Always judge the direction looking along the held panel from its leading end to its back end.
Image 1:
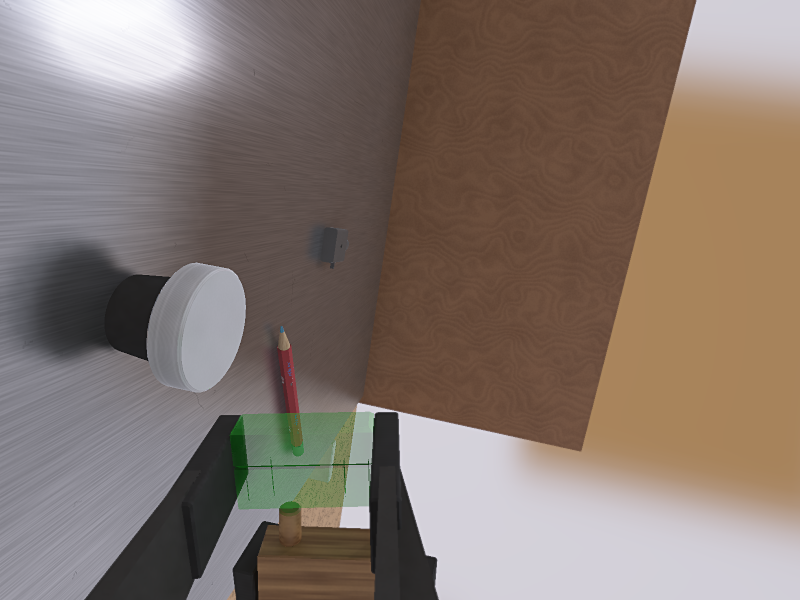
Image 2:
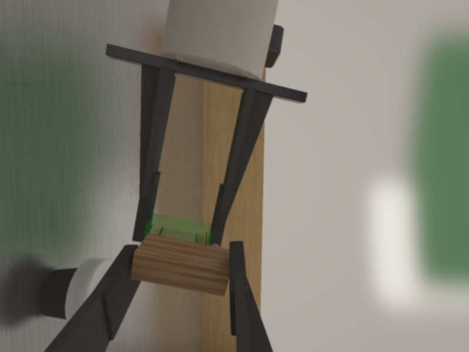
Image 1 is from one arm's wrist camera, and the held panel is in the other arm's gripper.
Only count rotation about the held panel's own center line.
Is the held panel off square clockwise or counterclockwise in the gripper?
Counterclockwise
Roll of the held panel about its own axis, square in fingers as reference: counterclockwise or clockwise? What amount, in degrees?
14° counterclockwise
